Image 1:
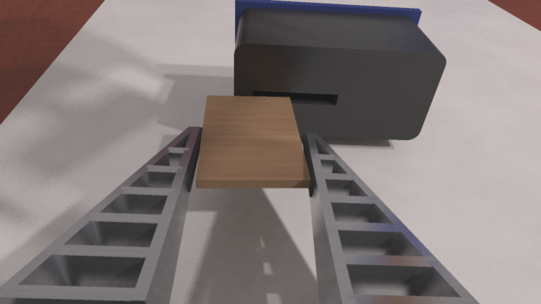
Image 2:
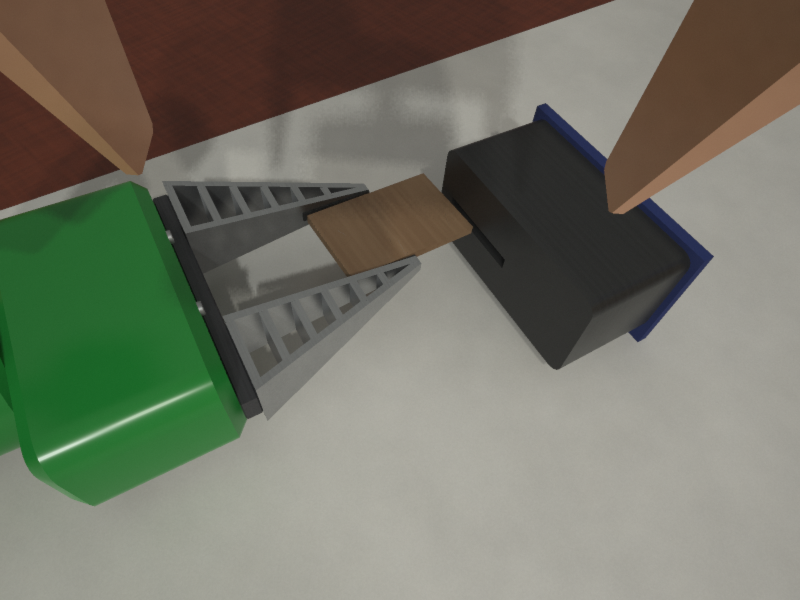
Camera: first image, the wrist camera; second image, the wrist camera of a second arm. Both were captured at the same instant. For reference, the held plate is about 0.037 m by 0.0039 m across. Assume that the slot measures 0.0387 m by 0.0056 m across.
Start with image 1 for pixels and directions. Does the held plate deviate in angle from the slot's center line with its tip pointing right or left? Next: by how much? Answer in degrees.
Left, 4°
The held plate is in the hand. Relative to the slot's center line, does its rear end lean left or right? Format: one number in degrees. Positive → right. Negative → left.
+4
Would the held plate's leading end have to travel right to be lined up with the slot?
Yes
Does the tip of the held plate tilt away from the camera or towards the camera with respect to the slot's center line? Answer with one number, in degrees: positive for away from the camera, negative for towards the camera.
+3
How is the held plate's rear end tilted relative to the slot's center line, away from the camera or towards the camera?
Towards
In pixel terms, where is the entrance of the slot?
(295, 98)
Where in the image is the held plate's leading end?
(248, 99)
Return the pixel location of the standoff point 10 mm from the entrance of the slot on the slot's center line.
(296, 110)
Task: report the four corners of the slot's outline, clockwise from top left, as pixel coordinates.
(252, 90), (338, 94), (336, 105), (252, 101)
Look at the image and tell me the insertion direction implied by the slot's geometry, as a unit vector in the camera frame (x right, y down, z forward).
[-0.01, -0.63, 0.78]
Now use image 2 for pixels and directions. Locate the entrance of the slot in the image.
(476, 231)
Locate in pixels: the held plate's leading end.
(446, 202)
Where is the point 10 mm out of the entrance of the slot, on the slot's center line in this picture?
(456, 239)
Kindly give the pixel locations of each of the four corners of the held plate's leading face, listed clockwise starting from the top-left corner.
(423, 172), (473, 226), (471, 233), (422, 179)
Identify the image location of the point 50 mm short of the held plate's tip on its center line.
(347, 241)
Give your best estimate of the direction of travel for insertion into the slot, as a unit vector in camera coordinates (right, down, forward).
[0.87, -0.38, 0.32]
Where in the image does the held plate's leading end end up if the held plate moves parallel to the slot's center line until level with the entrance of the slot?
(449, 201)
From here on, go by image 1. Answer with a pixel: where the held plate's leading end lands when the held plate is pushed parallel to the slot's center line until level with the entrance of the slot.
(248, 98)
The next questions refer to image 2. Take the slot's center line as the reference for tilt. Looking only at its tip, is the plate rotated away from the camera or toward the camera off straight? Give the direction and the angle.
Away from the camera, 5°
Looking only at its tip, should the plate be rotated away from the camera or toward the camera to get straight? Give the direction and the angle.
Toward the camera, 5°
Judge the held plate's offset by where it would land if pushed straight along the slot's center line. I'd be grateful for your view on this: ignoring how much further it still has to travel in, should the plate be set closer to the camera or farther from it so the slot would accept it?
closer
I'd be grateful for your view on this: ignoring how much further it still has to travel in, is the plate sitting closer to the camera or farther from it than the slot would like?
farther
